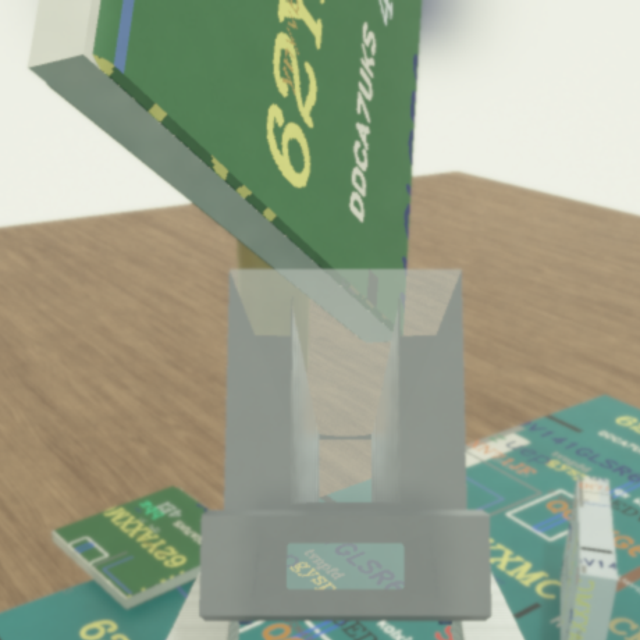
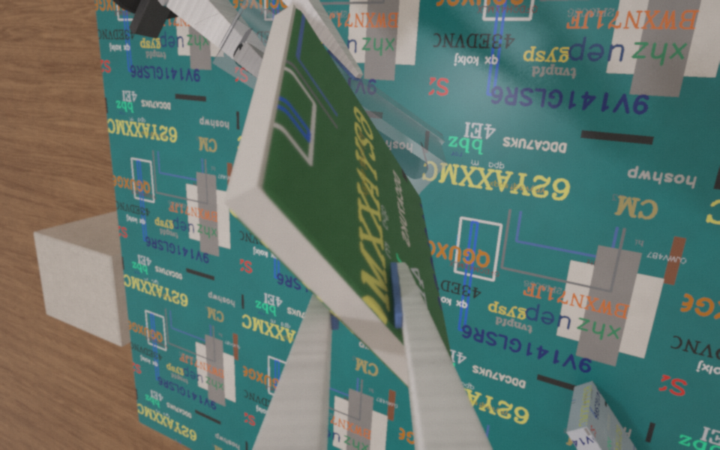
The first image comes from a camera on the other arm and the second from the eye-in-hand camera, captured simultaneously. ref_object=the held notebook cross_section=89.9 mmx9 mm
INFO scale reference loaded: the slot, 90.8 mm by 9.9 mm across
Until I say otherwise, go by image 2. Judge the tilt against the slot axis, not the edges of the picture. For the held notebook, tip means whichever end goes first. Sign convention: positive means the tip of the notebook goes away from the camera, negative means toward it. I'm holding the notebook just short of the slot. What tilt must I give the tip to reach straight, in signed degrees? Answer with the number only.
5
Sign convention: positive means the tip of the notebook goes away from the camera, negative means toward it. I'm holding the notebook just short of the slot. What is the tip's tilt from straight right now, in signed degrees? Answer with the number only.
-5
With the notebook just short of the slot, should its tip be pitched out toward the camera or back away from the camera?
Back away from the camera
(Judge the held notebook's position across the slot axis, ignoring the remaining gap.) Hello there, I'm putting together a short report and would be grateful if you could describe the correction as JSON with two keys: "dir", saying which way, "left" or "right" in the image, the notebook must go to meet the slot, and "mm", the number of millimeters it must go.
{"dir": "left", "mm": 8}
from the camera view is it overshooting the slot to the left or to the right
to the right
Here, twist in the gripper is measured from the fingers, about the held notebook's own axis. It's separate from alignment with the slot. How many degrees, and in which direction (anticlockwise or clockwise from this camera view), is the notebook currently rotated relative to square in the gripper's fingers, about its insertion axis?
28°, anticlockwise
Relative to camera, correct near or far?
Far
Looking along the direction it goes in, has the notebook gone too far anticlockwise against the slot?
No
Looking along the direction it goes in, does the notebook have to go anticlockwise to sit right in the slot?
Yes
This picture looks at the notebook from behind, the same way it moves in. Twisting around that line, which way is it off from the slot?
Clockwise.
